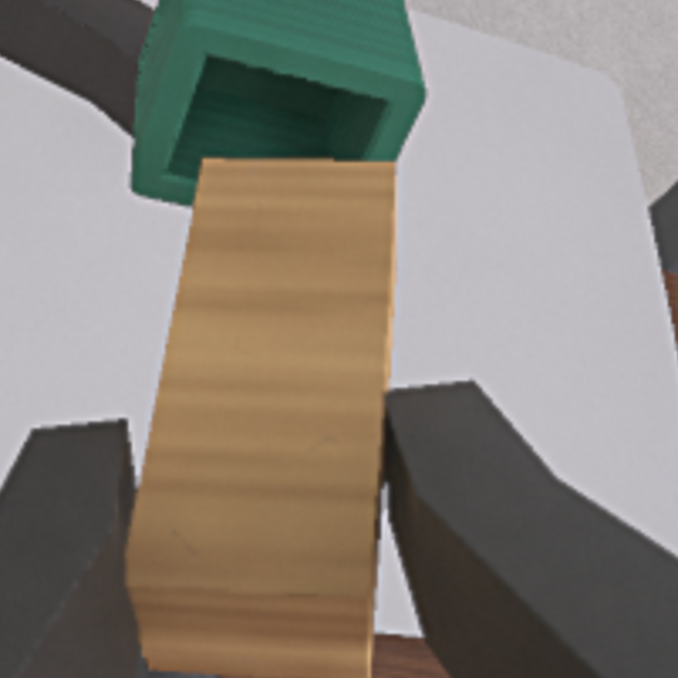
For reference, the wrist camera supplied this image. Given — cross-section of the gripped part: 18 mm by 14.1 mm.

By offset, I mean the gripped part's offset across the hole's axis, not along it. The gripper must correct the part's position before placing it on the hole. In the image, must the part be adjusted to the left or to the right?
To the left
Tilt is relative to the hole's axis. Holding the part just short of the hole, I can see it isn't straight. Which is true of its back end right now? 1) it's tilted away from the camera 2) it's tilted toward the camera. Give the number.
1
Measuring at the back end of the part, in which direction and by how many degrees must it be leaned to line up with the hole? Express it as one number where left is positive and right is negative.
-8.3°
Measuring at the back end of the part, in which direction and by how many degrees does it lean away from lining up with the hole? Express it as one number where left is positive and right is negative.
+8.3°
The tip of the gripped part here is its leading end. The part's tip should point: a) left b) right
a
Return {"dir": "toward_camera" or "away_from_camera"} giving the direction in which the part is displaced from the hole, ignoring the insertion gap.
{"dir": "away_from_camera"}
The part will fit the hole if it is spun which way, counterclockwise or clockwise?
clockwise
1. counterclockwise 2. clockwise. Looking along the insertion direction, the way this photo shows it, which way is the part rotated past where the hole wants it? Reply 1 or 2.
1
